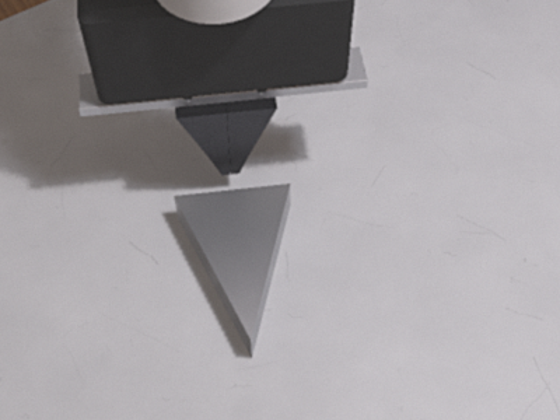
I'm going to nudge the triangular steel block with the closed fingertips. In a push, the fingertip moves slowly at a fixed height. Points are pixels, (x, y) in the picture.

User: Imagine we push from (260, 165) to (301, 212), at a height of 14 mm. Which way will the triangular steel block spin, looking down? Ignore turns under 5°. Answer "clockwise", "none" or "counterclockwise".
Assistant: clockwise
